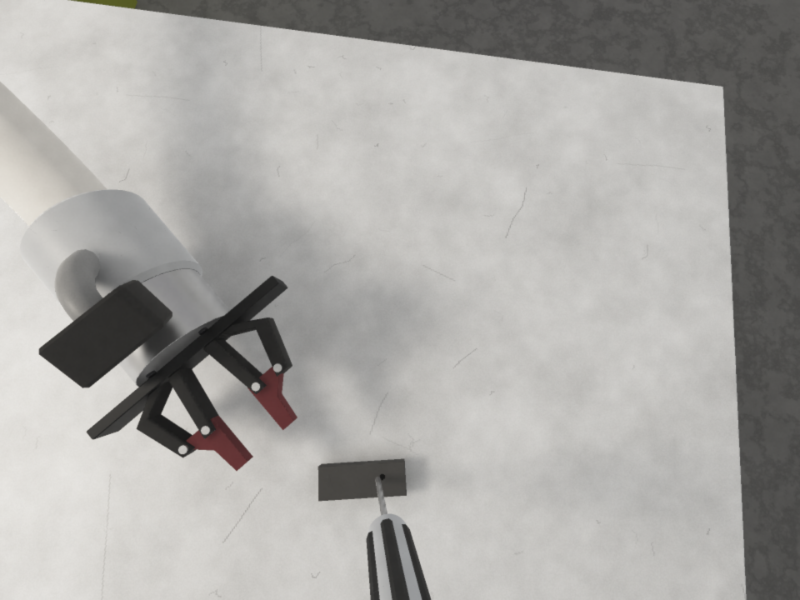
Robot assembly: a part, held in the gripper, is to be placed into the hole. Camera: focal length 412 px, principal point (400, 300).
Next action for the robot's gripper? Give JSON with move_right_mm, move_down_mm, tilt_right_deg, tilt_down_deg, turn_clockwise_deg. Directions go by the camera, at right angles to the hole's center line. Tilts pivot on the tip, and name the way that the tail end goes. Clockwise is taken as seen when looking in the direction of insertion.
{"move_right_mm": 2.8, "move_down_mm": -0.9, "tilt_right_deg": -6, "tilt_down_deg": -9, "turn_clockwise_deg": -1}
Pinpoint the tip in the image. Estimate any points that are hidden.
(377, 479)
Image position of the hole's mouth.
(382, 477)
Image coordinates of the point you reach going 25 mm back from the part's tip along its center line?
(380, 494)
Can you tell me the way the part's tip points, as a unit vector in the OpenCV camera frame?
[-0.12, 0.09, 0.99]
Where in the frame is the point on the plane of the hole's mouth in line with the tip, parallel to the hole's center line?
(377, 478)
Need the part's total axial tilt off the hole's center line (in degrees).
11 deg
